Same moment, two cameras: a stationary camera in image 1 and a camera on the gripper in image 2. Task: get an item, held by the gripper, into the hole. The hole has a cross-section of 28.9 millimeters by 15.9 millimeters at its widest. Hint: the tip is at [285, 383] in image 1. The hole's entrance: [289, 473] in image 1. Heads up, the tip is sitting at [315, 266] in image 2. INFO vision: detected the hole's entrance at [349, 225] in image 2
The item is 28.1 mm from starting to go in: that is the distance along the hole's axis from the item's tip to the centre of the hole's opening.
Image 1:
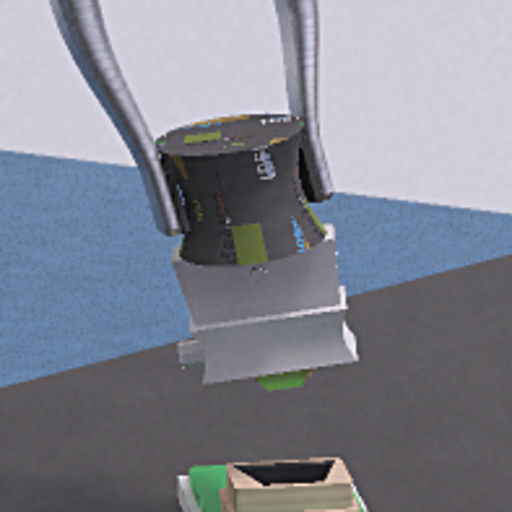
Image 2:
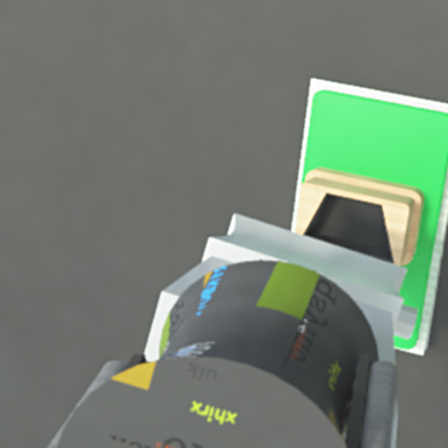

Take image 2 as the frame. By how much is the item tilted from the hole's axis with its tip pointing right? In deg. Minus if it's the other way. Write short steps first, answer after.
Tip at [315, 266]
50 mm back along its center line: [260, 380]
If it were straight, that would be at [212, 368]
The difference has a component of 45.8 px right
At about 5.11 px/mm, that's 45.8 / 5.11 = 9.0 mm
Its back end leans asin(9.0 / 50) = 10° that way, so its tip points left
Answer: -10
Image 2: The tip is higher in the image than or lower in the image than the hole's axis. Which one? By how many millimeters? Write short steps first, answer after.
Tip at [315, 266], hole at [349, 225]
Gap along the axis ≈ 28.1 mm
Pushed straight in, it lands at [349, 233]
Its miss has a component of 7.5 px down in the image
Scale that way ≈ 3.11 px/mm
Offset = 7.5 / 3.11 = 2.4 mm
Answer: Lower, 2.4 mm
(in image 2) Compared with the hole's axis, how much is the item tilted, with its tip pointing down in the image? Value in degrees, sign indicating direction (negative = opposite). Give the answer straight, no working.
-2
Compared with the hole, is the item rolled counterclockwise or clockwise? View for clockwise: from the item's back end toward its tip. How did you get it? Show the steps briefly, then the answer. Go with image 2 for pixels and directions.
Across its tip, its midline runs from [287, 257] to [343, 275]
Matched to the hole, that would run from [286, 262] to [344, 271]
So it's rolled about 9° clockwise
Answer: Clockwise
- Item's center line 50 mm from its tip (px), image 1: [249, 222]
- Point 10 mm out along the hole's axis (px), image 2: [339, 236]
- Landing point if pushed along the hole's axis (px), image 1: [287, 470]
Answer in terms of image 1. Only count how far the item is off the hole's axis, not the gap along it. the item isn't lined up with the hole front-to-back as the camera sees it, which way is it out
back, away from the camera
